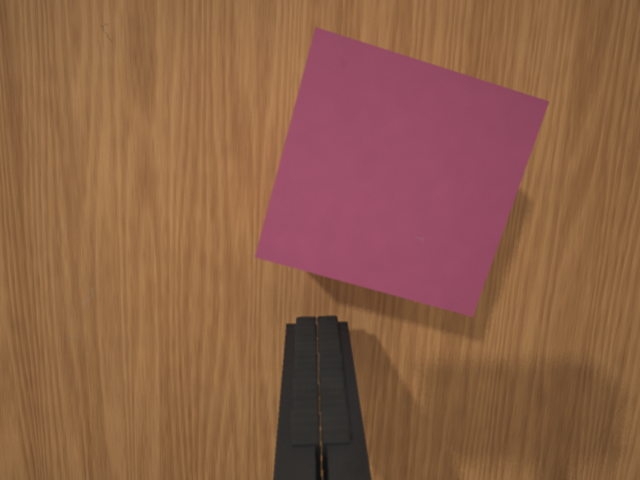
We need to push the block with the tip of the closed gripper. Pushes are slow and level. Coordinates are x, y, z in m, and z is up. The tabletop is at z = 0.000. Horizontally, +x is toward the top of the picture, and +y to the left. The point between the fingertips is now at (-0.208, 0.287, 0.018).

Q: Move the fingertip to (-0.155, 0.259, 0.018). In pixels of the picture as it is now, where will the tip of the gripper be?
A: (400, 194)

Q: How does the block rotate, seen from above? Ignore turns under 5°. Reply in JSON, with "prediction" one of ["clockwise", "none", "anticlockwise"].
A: {"prediction": "anticlockwise"}
